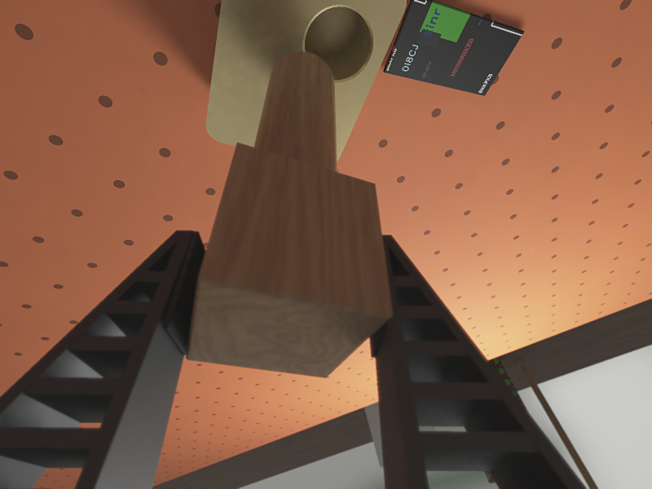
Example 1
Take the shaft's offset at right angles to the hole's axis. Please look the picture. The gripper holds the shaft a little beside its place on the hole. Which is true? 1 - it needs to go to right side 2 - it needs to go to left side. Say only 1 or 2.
1
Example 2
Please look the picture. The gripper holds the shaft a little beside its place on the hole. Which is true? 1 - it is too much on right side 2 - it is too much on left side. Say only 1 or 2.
2
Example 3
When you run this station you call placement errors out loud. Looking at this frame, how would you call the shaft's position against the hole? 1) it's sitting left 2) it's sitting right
1
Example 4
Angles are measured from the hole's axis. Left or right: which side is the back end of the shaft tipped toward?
Left
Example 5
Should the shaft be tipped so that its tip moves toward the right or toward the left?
Its tip should move toward the left.
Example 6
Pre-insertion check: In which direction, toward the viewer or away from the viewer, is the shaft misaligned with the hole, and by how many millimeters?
Away from the viewer, 7 mm
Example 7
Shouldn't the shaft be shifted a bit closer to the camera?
Yes
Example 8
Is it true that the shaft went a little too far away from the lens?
Yes
